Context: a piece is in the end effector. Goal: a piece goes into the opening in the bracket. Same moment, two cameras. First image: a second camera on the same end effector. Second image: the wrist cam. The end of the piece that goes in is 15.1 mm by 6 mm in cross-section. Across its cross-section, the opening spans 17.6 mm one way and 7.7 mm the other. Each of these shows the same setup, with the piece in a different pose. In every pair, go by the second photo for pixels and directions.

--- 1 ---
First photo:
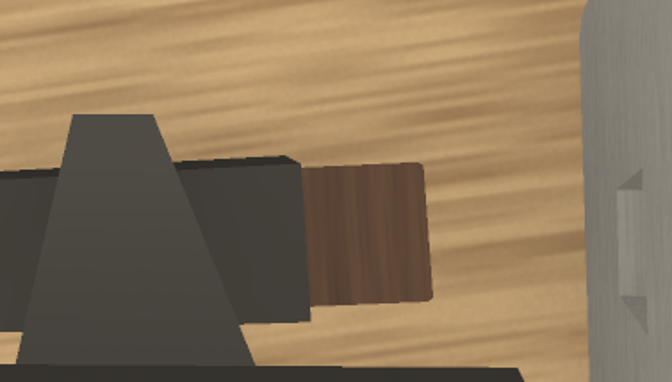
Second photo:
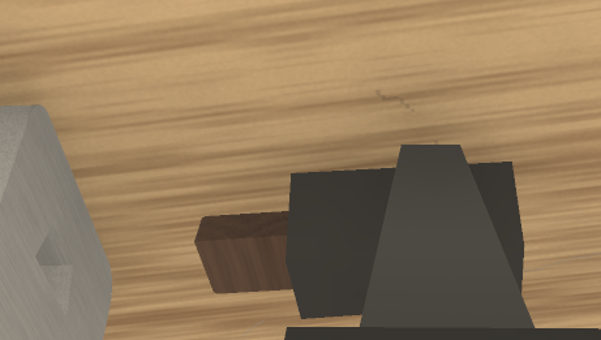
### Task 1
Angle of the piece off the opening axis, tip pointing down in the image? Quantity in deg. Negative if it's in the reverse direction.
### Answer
2

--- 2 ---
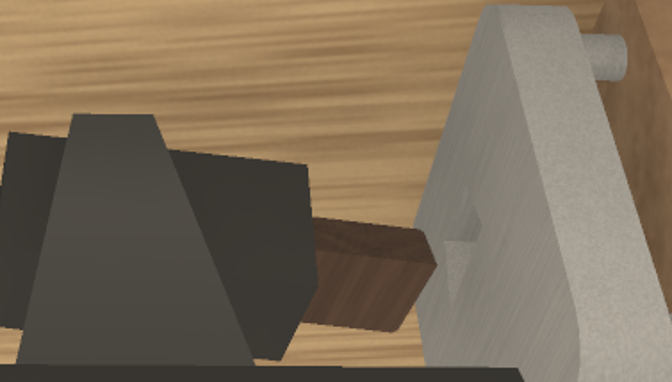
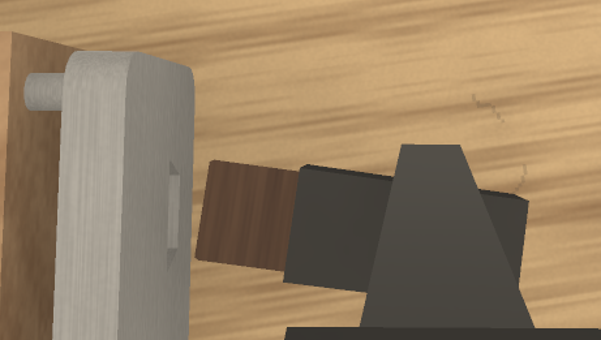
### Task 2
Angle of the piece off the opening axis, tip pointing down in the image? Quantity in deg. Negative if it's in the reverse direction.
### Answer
-7

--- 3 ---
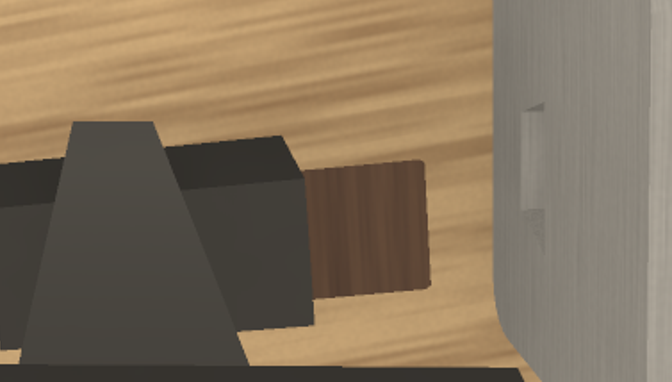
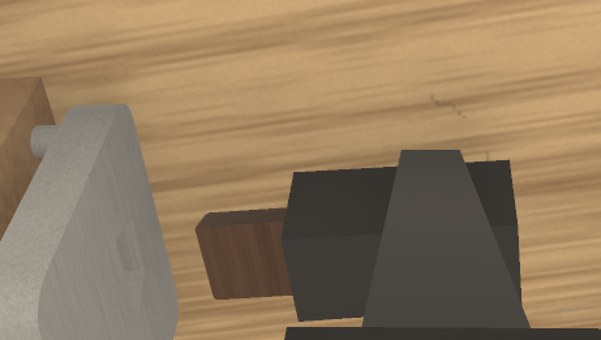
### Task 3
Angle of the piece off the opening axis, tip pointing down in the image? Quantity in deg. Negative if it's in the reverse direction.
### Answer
2

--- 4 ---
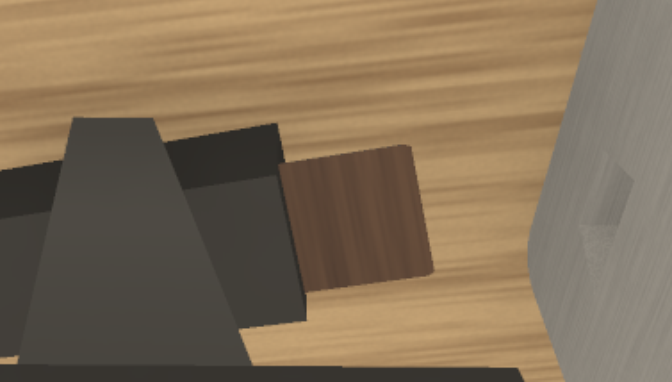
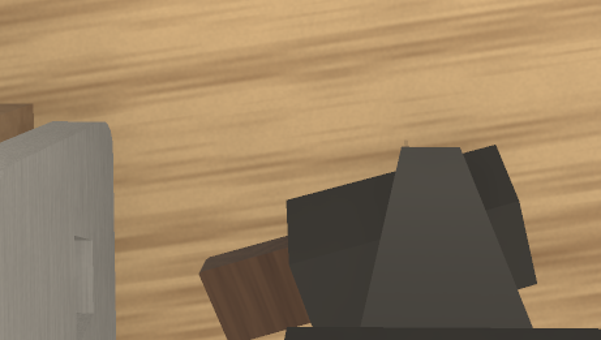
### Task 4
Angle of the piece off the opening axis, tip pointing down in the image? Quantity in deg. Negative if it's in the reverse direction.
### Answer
15
